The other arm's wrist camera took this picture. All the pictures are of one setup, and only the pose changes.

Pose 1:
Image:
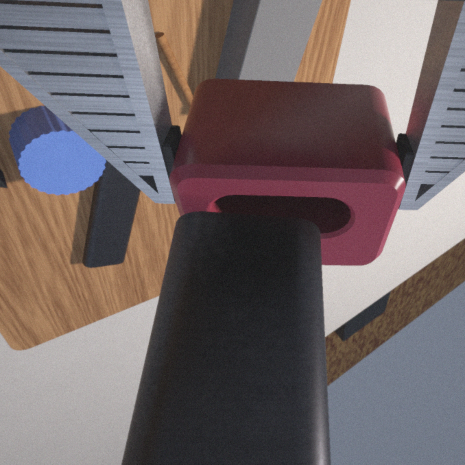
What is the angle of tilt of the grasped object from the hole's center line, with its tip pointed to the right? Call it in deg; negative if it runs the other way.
-1
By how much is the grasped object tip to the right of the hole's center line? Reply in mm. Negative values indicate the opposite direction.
-7.3
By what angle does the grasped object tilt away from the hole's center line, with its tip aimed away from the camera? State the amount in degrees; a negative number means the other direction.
-2
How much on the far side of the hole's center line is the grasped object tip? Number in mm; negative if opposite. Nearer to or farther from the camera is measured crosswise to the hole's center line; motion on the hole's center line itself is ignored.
1.2
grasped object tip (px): (249, 232)
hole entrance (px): (281, 218)

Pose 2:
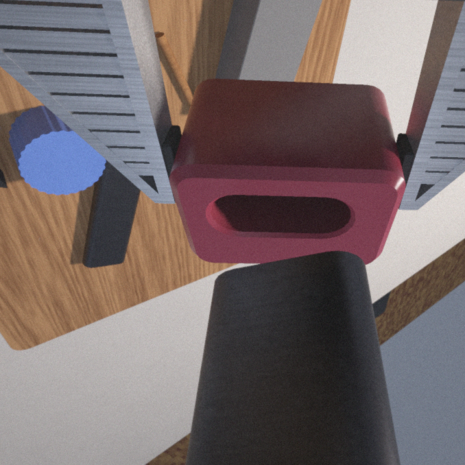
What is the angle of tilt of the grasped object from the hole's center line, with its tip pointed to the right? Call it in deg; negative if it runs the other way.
-1
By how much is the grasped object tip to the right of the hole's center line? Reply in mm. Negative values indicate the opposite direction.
2.2
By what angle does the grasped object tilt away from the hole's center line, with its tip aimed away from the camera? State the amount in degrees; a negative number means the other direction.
6
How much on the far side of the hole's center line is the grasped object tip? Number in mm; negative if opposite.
1.3
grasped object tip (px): (288, 279)
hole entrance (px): (281, 218)

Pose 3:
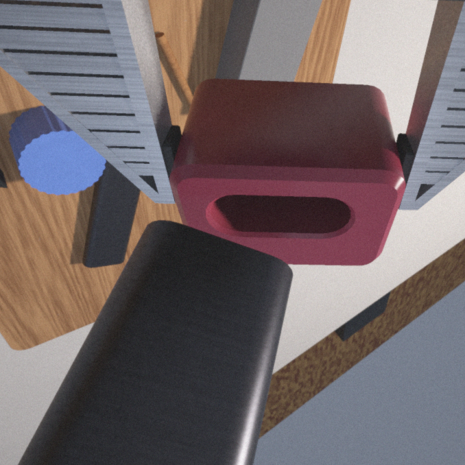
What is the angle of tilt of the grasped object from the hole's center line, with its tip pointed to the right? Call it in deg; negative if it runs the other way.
10
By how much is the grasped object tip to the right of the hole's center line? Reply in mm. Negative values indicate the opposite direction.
-13.0
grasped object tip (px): (220, 255)
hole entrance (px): (281, 218)

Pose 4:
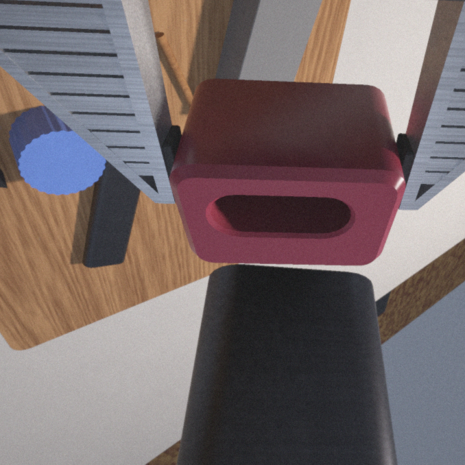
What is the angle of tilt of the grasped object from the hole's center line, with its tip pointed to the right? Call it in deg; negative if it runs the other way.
0
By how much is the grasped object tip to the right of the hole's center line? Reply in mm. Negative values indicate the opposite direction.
2.9
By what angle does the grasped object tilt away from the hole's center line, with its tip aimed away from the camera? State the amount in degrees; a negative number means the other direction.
1
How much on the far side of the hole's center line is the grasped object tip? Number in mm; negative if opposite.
-2.3
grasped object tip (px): (292, 286)
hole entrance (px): (281, 218)

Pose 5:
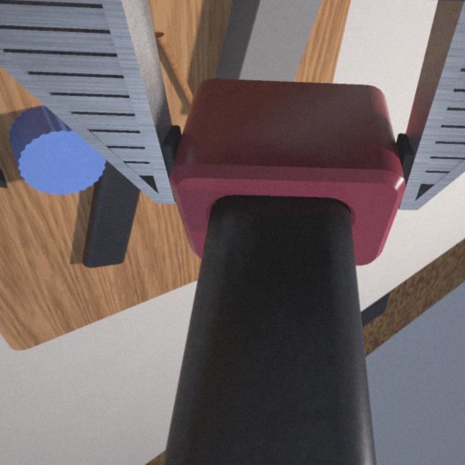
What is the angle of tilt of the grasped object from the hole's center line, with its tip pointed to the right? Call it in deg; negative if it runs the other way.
0
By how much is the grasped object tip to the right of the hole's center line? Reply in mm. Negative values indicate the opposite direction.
0.0
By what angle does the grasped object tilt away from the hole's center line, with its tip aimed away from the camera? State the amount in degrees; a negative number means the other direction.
0
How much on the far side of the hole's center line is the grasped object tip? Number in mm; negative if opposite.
0.0
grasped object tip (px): (281, 218)
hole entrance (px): (281, 218)

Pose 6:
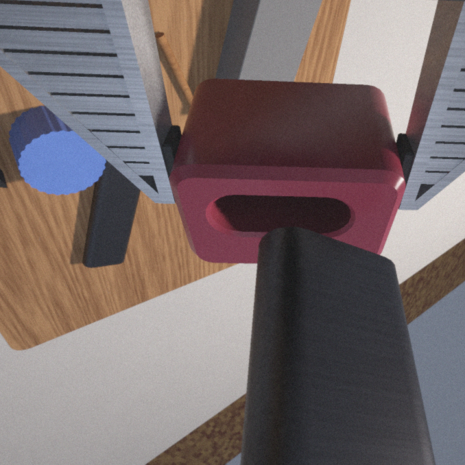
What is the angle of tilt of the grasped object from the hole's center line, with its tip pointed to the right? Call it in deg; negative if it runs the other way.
0
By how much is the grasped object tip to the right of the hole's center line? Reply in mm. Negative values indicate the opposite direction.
11.4
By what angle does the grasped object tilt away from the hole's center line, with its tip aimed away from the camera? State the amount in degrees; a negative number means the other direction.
3
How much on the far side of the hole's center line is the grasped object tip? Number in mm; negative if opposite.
1.4
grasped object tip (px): (329, 260)
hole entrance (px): (281, 218)

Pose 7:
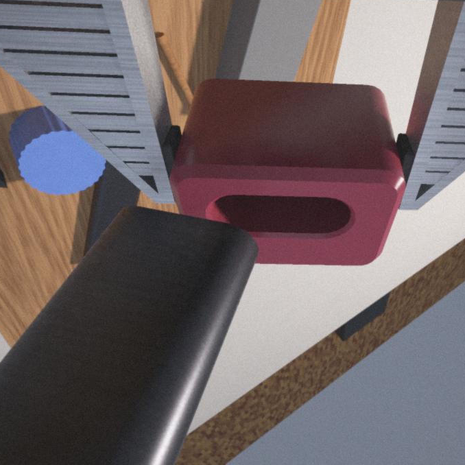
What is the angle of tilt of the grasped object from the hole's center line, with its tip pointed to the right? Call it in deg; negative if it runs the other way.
14
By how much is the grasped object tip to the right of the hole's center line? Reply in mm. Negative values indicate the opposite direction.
-20.9
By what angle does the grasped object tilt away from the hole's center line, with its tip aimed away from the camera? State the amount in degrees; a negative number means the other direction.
3
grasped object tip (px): (188, 235)
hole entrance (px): (281, 218)

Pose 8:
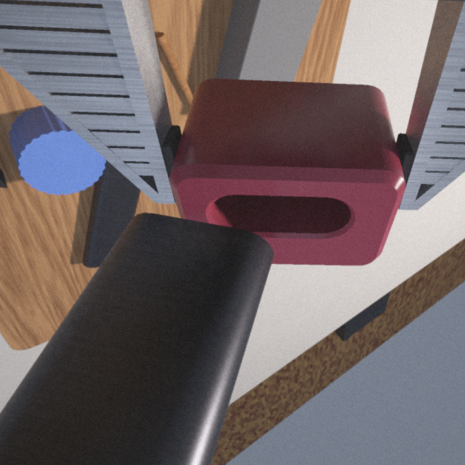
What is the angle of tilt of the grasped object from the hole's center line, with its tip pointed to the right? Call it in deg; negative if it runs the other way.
12
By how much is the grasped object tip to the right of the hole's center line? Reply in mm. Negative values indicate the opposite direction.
-17.7
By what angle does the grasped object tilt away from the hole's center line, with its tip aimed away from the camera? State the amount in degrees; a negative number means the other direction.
3
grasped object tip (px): (202, 241)
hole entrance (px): (281, 218)
